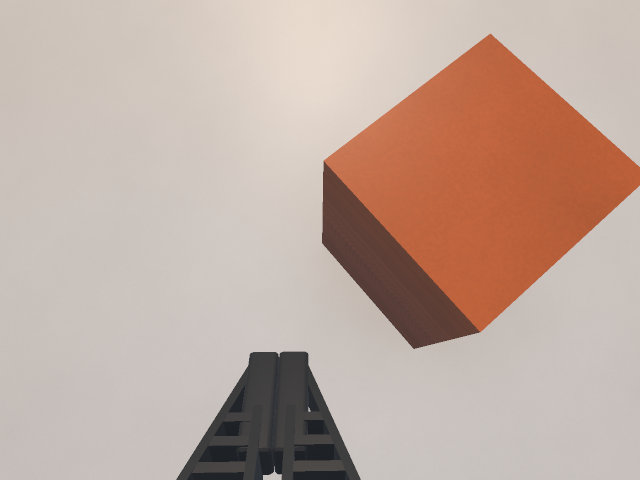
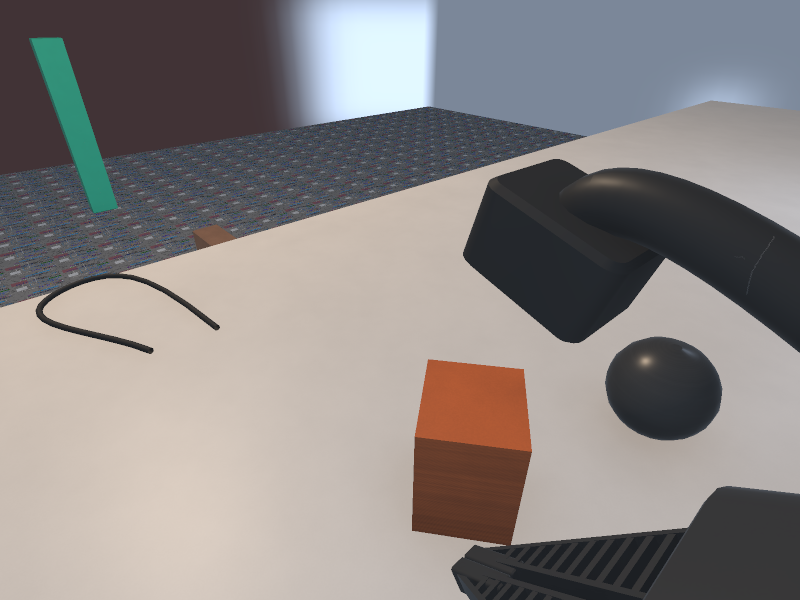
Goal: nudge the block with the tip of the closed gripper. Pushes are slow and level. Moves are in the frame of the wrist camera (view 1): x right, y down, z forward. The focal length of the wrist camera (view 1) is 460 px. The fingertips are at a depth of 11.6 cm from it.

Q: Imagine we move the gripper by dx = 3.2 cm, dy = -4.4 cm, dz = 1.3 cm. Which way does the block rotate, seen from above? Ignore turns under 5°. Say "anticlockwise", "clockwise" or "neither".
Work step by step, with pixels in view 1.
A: The push goes from (280, 364) to (397, 193).
In view 1, it goes mostly up.
The center of mass is at (445, 218). Projected to the push's height, it's at (451, 211).
The push's line passes left of the center of mass.
Pushing up, left of the center of mass, turns it clockwise.
Answer: clockwise

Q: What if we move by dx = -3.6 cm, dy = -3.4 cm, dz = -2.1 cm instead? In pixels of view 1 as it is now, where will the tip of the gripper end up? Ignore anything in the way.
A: (96, 228)

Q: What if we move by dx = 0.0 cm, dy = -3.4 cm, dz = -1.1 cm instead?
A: (275, 227)
